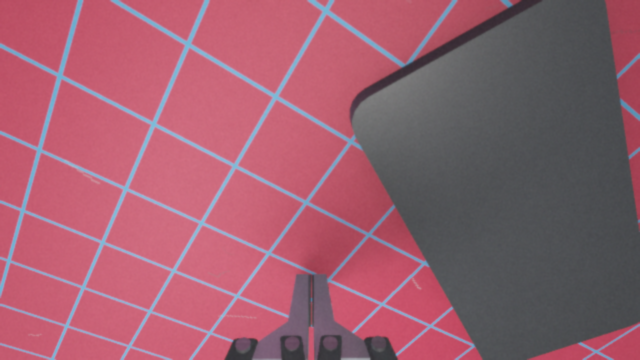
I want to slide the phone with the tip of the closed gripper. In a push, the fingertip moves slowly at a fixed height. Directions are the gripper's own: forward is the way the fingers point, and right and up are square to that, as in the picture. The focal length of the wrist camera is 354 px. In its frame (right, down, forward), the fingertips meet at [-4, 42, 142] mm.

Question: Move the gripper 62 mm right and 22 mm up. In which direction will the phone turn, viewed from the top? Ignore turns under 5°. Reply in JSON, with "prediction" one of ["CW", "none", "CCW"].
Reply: {"prediction": "none"}
